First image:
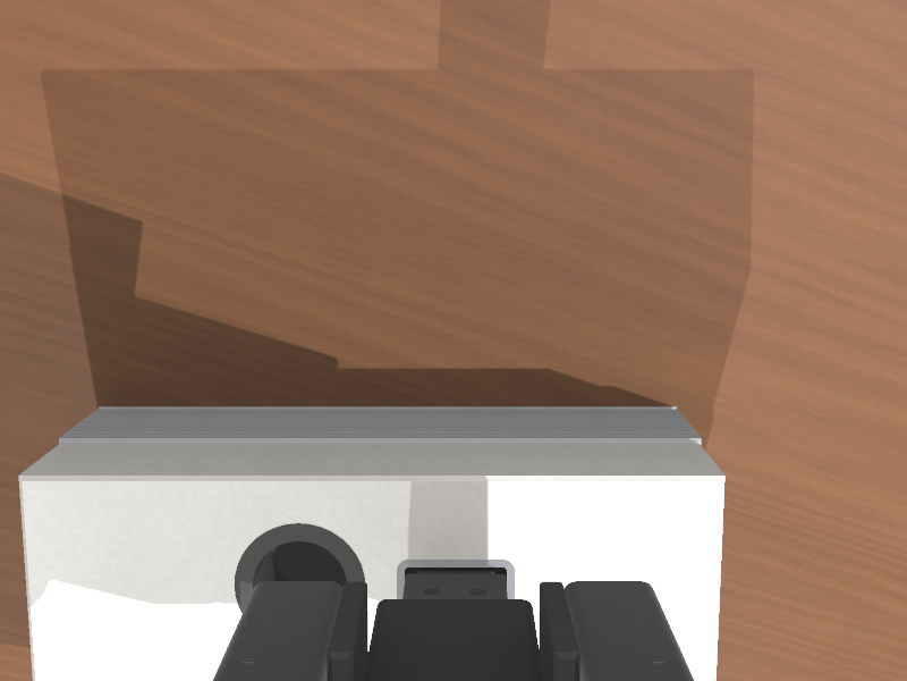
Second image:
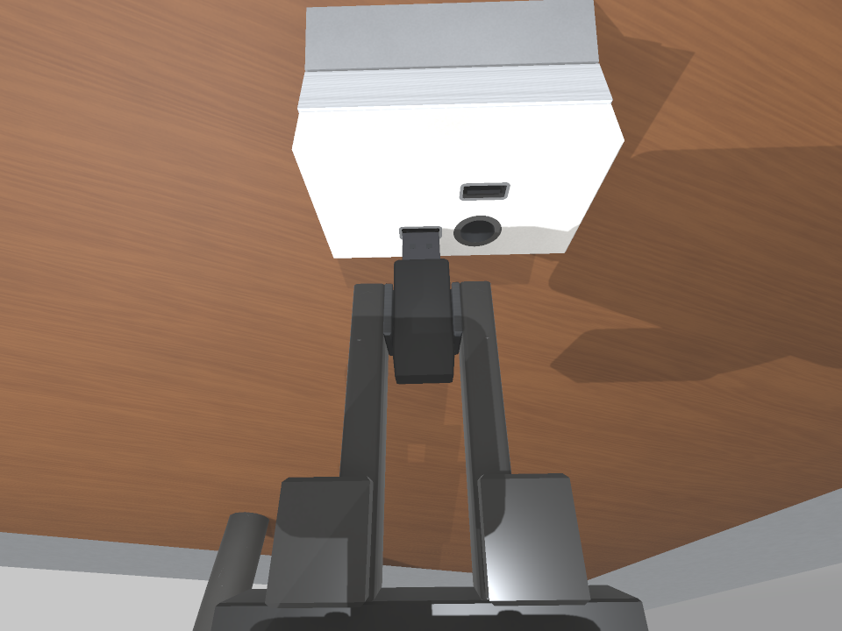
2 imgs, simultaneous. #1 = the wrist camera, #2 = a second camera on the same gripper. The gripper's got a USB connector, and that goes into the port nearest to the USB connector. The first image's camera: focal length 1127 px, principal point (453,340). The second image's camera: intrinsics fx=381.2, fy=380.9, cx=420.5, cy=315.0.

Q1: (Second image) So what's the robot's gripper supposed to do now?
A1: It's lined up and straight, so push it straight in.
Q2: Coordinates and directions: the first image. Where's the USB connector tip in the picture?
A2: (455,591)
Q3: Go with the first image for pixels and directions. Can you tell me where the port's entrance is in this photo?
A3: (455,586)
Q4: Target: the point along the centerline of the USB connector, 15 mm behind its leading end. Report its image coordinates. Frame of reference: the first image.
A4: (454,646)
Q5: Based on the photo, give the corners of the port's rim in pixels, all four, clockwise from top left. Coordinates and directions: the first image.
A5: (404,567), (506,567), (506,605), (405,605)
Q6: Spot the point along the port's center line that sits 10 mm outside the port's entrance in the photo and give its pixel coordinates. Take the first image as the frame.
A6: (455,620)
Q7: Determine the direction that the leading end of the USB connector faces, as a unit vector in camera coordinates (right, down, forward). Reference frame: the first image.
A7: [0.01, -0.17, 0.98]
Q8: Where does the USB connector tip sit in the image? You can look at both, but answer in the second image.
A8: (420,236)
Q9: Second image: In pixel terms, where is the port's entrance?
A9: (420,233)
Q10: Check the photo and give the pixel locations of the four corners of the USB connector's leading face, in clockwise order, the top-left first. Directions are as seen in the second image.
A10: (402,232), (439,231), (438,240), (403,241)
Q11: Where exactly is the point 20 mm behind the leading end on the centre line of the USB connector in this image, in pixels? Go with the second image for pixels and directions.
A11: (422,288)
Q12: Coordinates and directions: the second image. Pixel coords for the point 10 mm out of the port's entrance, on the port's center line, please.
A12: (421,257)
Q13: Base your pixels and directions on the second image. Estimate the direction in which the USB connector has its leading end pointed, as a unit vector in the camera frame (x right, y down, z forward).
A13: [-0.02, -0.89, 0.45]
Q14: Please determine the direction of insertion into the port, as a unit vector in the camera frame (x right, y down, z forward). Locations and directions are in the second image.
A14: [-0.01, -0.89, 0.45]
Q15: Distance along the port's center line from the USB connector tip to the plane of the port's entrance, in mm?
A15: 1.4 mm
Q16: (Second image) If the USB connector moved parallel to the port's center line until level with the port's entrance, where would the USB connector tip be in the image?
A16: (420,233)
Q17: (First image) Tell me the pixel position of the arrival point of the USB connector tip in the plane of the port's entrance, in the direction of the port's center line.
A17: (455,586)
